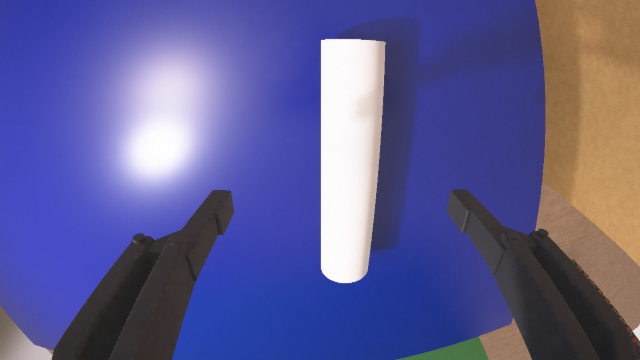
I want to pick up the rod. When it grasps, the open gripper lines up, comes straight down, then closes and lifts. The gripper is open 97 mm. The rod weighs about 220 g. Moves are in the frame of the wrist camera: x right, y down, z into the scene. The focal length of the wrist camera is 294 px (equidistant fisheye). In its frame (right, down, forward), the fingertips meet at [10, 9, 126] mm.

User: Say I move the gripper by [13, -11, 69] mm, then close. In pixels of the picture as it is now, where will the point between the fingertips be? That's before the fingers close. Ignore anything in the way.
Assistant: [354, 177]

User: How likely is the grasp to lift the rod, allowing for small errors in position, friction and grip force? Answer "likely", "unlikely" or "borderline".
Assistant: unlikely

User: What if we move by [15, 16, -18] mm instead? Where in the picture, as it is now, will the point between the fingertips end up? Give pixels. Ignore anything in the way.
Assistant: [386, 246]

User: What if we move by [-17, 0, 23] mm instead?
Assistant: [305, 198]

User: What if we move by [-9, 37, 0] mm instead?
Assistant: [321, 283]

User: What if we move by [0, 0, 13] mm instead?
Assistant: [341, 199]
